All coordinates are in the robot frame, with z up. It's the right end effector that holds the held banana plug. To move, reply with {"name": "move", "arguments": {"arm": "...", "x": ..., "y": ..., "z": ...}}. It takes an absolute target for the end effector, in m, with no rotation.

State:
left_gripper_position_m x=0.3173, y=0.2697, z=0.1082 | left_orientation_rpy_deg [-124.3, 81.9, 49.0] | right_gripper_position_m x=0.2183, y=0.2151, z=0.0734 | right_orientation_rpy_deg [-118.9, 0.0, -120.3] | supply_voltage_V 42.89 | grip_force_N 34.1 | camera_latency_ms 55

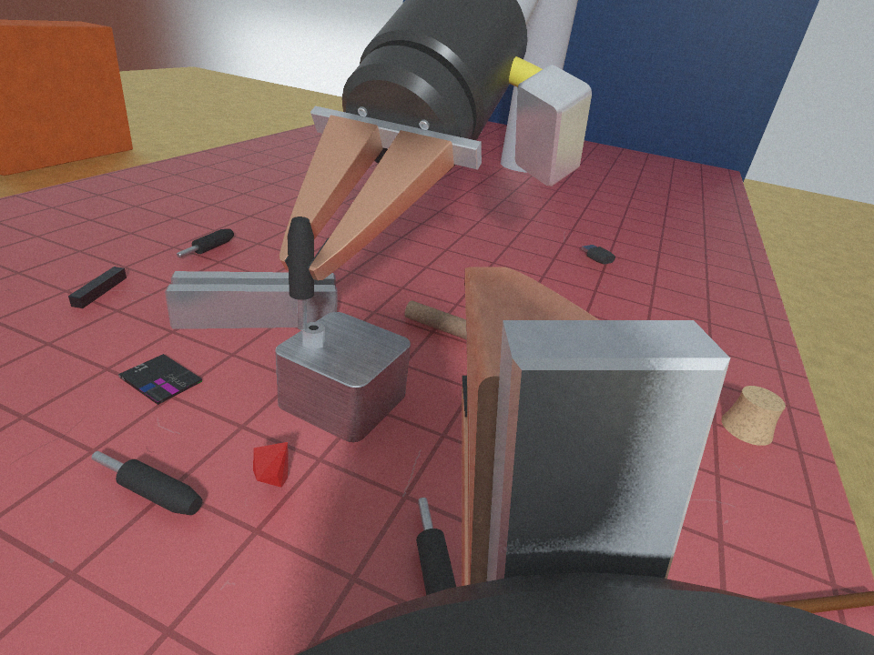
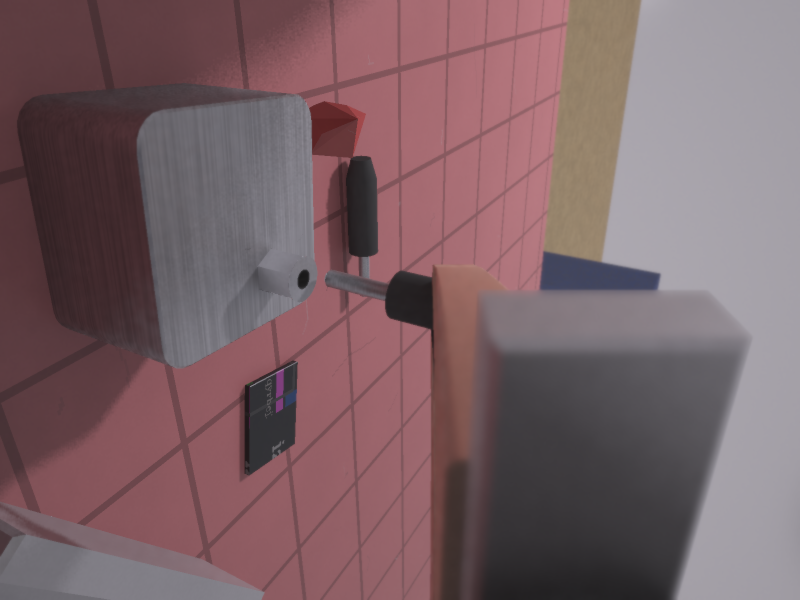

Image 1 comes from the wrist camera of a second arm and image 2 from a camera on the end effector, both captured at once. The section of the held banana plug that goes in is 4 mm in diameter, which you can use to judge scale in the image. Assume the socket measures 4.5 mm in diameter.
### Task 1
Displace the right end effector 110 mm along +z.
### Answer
{"name": "move", "arguments": {"arm": "right", "x": 0.2183, "y": 0.2151, "z": 0.1834}}
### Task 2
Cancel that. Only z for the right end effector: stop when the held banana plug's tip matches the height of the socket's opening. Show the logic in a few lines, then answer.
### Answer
Now at x=0.2183, y=0.2151, z=0.0734
Move by x=0.0000, y=0.0000, z=-0.0021
x: 0.2183 + 0.0000 = 0.2183
y: 0.2151 + 0.0000 = 0.2151
z: 0.0734 - 0.0021 = 0.0713
Answer: {"name": "move", "arguments": {"arm": "right", "x": 0.2183, "y": 0.2151, "z": 0.0713}}
